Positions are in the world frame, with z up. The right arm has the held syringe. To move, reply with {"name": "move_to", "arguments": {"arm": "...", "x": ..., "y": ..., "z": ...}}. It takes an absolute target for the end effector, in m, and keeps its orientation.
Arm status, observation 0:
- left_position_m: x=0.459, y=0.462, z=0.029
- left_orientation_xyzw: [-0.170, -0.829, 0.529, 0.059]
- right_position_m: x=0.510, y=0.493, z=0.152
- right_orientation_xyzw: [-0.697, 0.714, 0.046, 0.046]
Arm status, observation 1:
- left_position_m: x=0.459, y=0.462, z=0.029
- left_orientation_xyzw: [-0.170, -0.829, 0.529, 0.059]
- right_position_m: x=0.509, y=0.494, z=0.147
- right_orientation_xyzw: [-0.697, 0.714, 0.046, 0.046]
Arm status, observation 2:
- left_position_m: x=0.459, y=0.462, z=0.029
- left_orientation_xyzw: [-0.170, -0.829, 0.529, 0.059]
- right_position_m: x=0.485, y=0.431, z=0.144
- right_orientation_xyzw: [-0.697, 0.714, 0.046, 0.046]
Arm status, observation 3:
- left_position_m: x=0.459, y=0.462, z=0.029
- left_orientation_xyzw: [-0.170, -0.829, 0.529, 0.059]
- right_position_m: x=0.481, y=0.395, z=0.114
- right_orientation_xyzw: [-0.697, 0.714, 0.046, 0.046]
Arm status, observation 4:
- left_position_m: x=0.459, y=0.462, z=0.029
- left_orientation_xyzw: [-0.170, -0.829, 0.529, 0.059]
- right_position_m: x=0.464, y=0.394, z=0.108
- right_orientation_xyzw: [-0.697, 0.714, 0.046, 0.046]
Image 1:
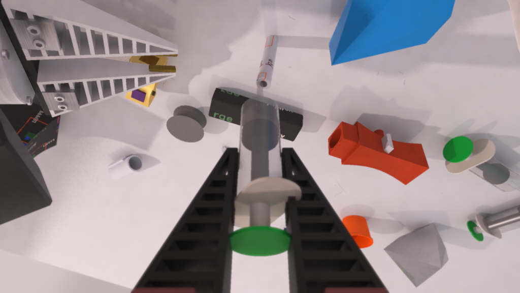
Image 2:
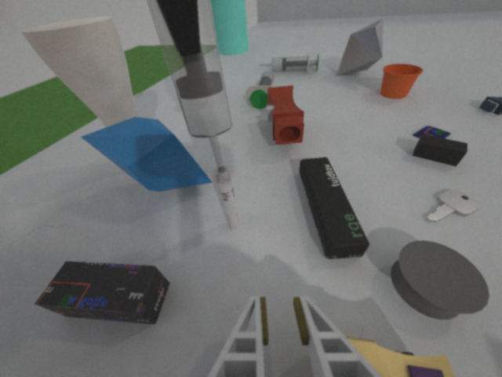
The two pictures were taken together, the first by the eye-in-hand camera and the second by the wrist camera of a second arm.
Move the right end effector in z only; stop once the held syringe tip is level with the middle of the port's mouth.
{"name": "move_to", "arguments": {"arm": "right", "x": 0.464, "y": 0.394, "z": 0.108}}
